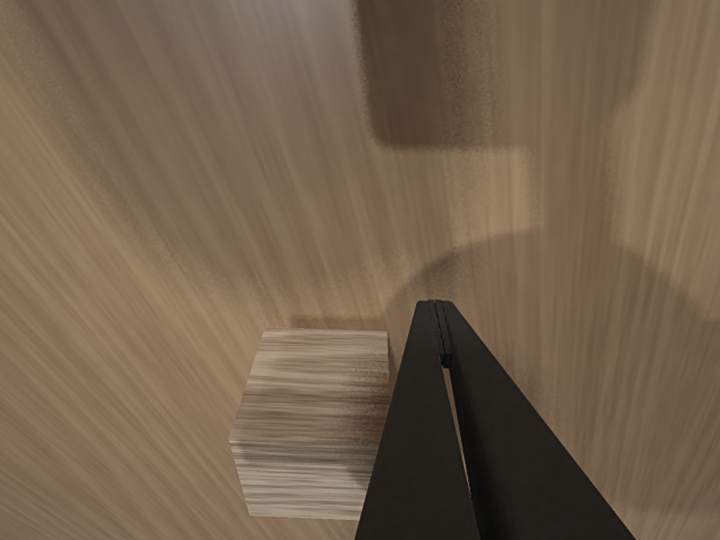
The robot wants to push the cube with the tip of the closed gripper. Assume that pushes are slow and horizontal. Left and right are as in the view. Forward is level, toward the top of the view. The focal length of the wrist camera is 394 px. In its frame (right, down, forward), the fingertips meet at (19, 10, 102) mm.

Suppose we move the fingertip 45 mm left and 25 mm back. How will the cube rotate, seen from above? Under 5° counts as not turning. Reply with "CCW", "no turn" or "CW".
CCW
